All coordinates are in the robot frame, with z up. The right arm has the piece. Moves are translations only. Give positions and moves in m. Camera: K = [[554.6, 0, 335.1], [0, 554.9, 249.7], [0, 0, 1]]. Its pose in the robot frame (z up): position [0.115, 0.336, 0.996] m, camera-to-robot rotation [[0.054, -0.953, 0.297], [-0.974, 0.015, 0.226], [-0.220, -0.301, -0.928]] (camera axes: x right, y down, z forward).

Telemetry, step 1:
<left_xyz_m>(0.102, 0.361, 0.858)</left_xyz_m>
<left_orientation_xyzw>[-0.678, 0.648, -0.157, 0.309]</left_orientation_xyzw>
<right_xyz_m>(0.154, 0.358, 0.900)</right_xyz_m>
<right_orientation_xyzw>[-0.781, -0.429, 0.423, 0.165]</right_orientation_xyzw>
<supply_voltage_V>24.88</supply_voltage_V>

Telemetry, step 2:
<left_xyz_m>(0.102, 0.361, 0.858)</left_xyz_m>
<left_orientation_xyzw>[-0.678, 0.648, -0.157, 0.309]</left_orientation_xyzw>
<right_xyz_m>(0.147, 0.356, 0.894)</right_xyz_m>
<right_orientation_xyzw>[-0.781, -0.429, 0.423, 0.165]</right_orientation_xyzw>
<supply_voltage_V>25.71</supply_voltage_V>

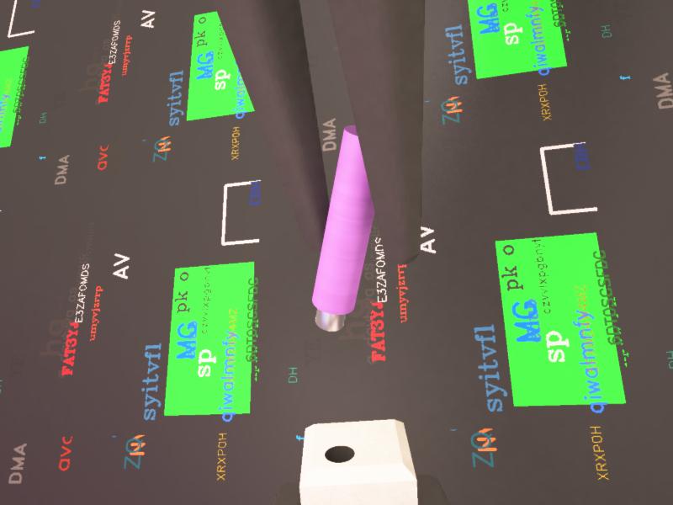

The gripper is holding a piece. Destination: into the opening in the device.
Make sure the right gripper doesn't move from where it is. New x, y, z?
(0.147, 0.356, 0.894)
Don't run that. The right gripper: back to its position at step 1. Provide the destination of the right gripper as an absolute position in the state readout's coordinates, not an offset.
(0.154, 0.358, 0.900)
